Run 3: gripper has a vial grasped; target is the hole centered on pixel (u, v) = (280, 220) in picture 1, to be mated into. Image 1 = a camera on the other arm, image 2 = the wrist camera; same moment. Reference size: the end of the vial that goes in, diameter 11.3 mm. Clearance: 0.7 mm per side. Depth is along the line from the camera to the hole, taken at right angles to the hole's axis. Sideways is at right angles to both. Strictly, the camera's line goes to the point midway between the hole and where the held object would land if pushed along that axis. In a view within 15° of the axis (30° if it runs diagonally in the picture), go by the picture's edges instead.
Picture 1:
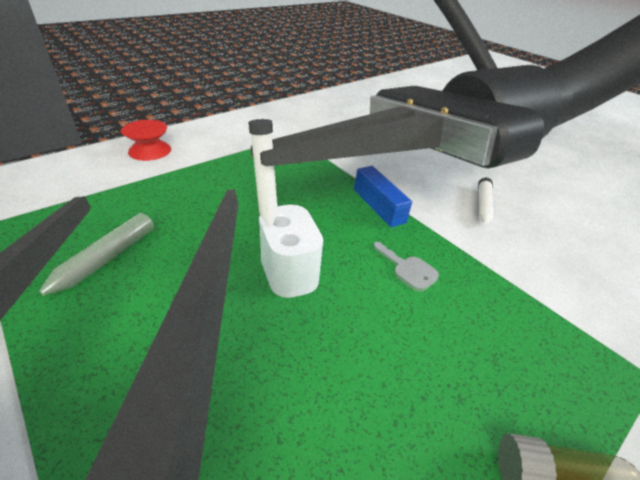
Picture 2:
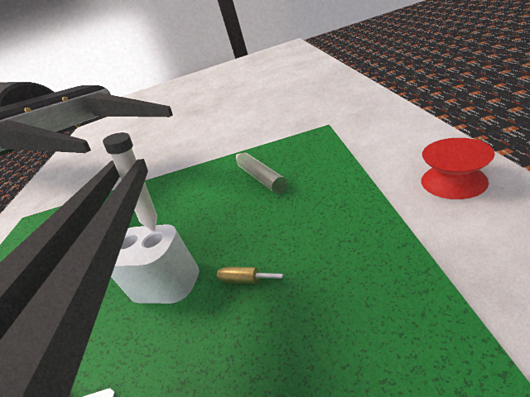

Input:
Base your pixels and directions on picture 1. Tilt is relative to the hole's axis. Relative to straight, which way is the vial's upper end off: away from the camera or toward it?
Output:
Its upper end is off away from the camera.
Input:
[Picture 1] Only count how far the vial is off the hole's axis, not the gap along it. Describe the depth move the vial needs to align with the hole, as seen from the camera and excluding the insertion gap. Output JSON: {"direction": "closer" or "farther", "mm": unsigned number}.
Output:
{"direction": "farther", "mm": 6}
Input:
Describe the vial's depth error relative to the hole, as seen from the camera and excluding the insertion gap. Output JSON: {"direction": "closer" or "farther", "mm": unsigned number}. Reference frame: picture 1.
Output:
{"direction": "closer", "mm": 6}
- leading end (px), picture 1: (269, 226)
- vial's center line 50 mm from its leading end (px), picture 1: (262, 150)
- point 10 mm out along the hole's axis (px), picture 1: (280, 208)
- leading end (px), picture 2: (153, 229)
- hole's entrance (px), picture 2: (152, 239)
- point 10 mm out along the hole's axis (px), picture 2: (144, 228)
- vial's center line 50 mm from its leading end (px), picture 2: (126, 164)
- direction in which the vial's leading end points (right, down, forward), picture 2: [0.07, 0.78, 0.62]
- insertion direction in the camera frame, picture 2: [0.26, 0.77, 0.58]
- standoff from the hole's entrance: 0 mm
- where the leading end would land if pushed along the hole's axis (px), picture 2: (153, 230)
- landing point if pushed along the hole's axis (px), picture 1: (269, 226)
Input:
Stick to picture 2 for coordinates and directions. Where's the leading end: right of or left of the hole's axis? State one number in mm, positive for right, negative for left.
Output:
3
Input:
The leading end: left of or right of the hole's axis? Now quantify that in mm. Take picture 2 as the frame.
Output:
right, 3 mm
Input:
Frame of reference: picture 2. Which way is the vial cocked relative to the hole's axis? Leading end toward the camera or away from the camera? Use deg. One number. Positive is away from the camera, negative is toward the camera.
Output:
8
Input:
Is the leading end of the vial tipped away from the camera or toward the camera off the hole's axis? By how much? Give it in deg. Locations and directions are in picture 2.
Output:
away, 8°
